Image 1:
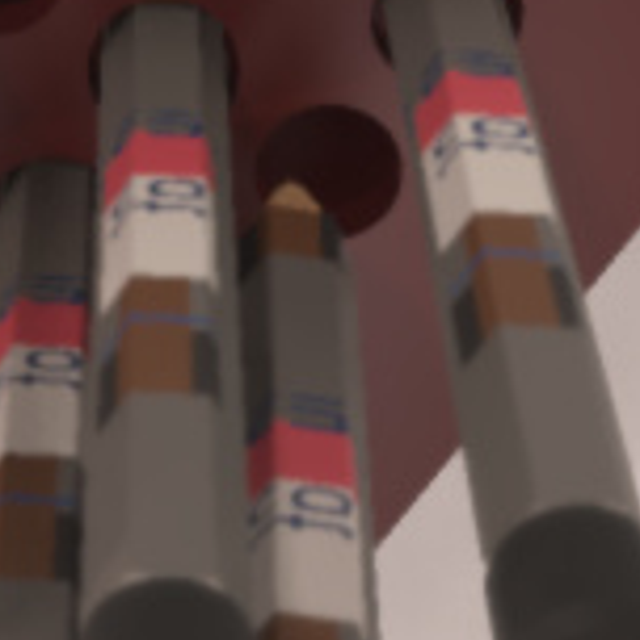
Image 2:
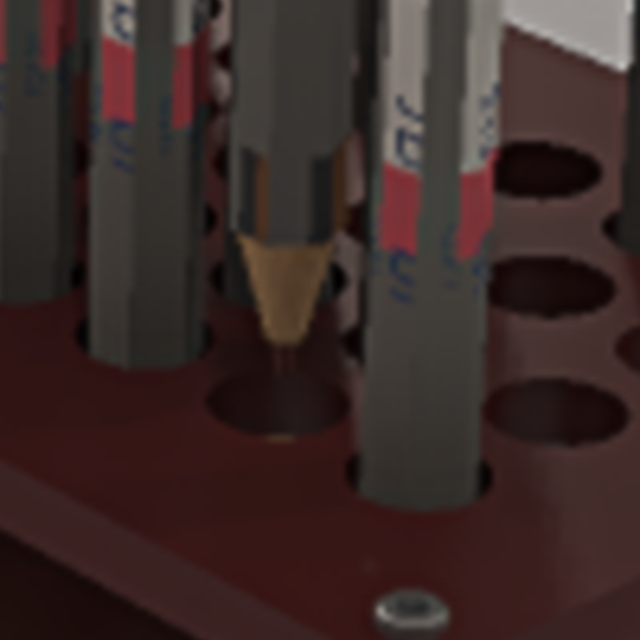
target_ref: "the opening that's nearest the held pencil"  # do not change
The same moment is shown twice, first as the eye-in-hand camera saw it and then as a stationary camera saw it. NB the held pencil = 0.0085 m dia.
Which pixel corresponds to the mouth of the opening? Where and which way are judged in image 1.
[329, 173]

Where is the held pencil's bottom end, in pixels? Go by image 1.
[289, 182]

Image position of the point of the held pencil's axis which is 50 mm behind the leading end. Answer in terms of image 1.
[301, 562]

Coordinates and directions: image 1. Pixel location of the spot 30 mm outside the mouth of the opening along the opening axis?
[353, 375]

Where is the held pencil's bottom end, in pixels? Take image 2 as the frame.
[283, 372]

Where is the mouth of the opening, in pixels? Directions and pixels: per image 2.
[278, 403]

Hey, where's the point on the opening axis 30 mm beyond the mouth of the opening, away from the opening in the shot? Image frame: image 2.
[290, 31]

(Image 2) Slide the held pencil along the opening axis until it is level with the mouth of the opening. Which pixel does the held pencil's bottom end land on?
[283, 385]

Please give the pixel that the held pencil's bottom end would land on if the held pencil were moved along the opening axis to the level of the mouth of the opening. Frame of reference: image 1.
[289, 176]

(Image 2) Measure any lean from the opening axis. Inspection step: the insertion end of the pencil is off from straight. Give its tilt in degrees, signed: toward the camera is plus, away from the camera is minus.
2°

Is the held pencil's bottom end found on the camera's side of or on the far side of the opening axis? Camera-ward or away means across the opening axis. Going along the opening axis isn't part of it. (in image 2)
far side

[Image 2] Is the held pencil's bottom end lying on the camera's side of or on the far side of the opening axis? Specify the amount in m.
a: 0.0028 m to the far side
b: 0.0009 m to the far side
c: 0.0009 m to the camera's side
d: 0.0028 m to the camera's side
a

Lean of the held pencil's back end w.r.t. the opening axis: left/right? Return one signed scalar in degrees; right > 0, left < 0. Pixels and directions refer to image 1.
-1

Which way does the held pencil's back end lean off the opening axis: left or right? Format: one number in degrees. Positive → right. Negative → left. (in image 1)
-1
